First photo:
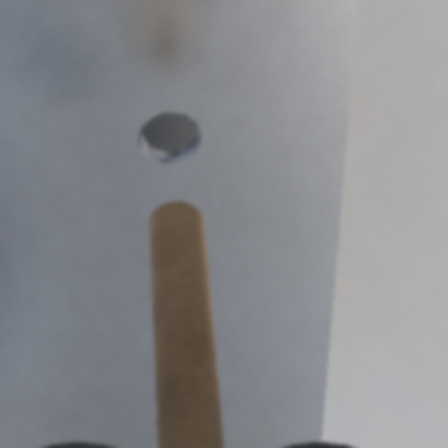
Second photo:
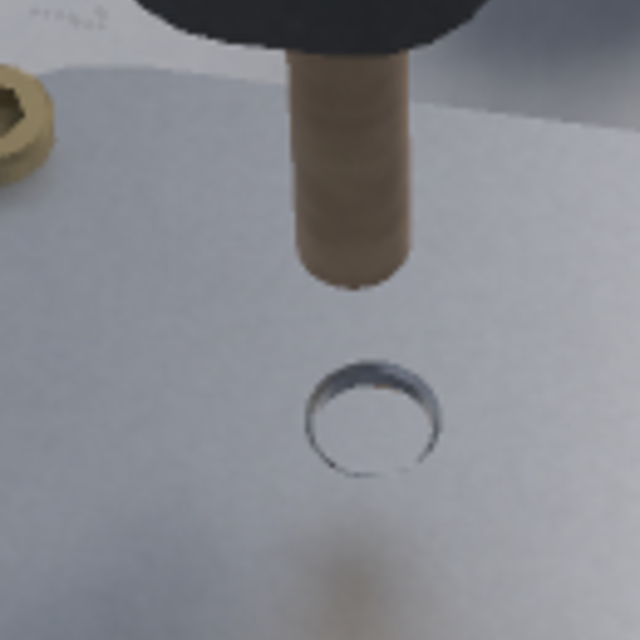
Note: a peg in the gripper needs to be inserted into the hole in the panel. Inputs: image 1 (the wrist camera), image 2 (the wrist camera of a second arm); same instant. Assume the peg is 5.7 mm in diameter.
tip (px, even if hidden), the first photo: (176, 218)
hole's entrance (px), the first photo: (169, 137)
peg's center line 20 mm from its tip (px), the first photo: (185, 355)
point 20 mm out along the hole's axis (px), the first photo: (176, 255)
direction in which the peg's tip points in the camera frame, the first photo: [0.00, -0.45, 0.89]
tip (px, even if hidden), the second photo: (353, 249)
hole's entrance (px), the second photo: (372, 419)
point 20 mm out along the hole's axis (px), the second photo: (374, 202)
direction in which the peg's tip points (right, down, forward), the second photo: [0.05, 0.43, 0.90]
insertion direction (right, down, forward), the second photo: [0.03, 0.43, 0.90]
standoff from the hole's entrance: 0.0155 m
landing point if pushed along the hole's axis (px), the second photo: (353, 415)
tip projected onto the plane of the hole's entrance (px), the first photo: (170, 130)
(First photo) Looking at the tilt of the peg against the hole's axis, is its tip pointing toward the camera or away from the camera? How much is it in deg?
away, 1°
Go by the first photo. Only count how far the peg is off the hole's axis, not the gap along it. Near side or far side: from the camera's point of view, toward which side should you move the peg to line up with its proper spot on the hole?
Far side
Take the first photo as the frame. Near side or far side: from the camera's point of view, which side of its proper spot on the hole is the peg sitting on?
Near side
